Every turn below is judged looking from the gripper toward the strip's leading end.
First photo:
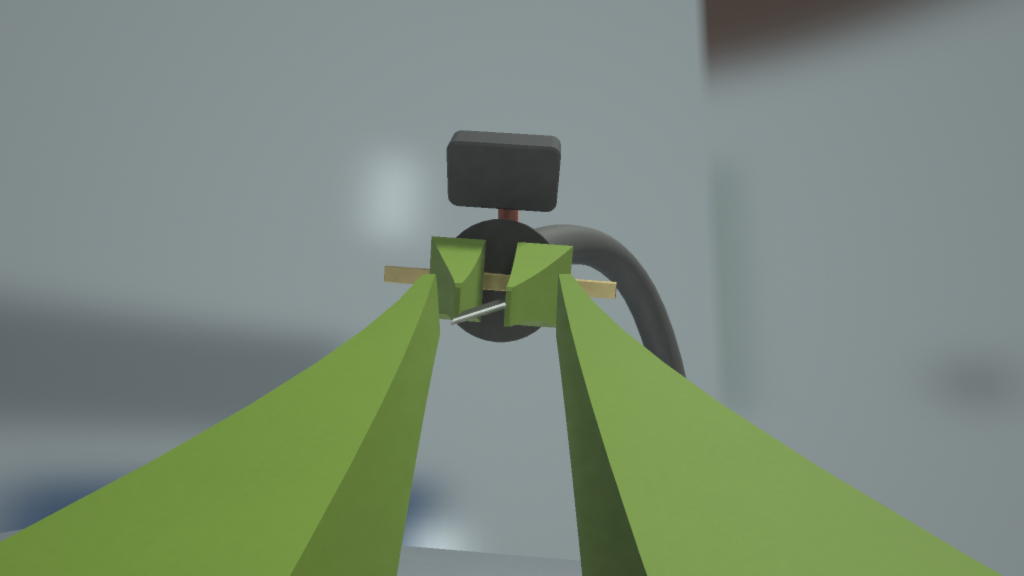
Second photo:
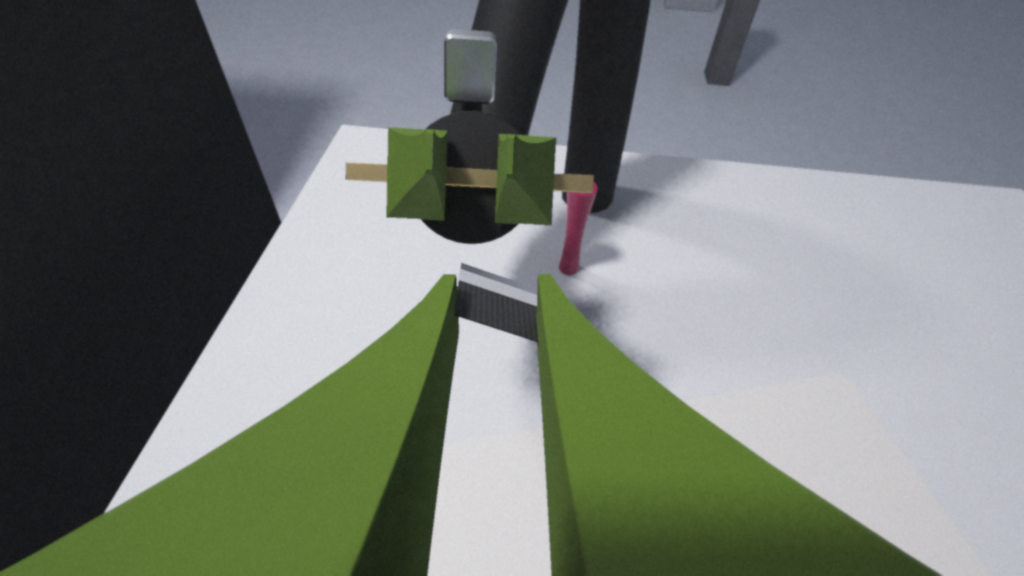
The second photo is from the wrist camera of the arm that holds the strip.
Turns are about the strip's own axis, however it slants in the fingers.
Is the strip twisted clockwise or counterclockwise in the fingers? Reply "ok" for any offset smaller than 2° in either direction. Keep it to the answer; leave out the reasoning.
clockwise
